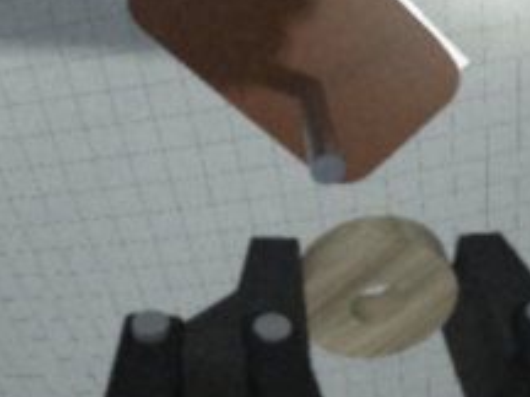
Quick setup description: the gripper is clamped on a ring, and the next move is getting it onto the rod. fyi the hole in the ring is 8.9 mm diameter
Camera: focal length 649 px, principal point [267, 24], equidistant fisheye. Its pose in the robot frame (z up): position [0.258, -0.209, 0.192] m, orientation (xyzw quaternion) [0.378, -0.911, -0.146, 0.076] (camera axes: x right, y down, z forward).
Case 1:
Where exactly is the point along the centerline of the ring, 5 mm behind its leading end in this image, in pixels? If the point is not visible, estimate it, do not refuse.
[376, 295]
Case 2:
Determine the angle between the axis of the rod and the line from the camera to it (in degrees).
33 deg
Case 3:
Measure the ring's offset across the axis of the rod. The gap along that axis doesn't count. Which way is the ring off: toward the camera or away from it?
Toward the camera, 5 mm.
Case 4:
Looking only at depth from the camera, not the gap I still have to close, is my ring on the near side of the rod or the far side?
It's on the near side.
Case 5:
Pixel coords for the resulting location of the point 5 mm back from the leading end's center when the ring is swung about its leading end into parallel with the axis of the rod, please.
[376, 295]
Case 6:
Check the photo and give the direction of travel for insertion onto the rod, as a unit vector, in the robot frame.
[0.00, 0.00, -1.00]
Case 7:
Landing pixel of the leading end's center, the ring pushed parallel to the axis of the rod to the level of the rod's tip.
[338, 146]
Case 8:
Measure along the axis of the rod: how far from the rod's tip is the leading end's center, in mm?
45 mm
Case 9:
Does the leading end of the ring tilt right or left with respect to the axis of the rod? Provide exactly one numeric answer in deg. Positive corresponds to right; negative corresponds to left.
0
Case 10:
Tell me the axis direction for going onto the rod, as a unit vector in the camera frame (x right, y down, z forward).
[-0.03, -0.32, 0.95]
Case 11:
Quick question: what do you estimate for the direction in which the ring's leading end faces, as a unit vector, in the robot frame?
[0.00, 0.00, -1.00]
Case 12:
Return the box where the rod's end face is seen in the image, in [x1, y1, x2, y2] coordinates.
[310, 155, 345, 185]
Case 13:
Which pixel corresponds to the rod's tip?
[327, 170]
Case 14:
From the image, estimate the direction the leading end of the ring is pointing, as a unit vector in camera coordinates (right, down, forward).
[-0.02, -0.32, 0.95]
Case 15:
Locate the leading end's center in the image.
[371, 275]
